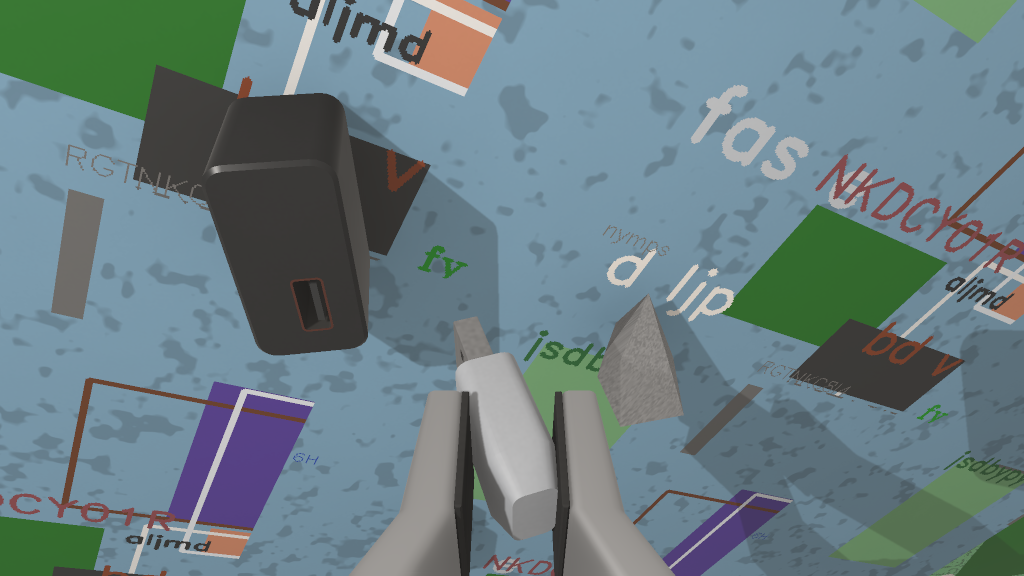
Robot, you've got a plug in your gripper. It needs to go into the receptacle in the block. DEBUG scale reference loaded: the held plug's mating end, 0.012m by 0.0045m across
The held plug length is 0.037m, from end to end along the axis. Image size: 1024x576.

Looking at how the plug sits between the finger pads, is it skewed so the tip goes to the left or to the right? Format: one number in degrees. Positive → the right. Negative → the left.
-18
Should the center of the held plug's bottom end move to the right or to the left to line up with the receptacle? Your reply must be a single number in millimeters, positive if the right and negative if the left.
-28.6
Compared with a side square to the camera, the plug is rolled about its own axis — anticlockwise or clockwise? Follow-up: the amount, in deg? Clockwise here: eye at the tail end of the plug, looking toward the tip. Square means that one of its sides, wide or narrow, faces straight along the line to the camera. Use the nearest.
Clockwise, 13 deg
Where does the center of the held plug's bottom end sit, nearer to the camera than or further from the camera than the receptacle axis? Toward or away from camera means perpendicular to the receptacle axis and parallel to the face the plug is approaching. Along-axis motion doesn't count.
Nearer
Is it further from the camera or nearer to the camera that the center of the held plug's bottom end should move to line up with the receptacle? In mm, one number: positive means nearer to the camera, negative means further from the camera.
-3.6
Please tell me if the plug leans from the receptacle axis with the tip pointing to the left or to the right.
Left
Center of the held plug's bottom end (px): (466, 341)
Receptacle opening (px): (312, 305)
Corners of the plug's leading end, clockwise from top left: (452, 320), (477, 315), (479, 361), (456, 366)
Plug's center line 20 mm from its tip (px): (499, 425)
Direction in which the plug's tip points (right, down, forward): [-0.32, -0.62, 0.71]
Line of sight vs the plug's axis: 47 deg
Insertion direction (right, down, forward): [-0.14, -0.65, 0.75]
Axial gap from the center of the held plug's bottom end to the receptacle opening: 14.2 mm
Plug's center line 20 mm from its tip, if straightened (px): (477, 429)
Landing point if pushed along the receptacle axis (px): (460, 290)
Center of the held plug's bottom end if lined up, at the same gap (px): (306, 358)
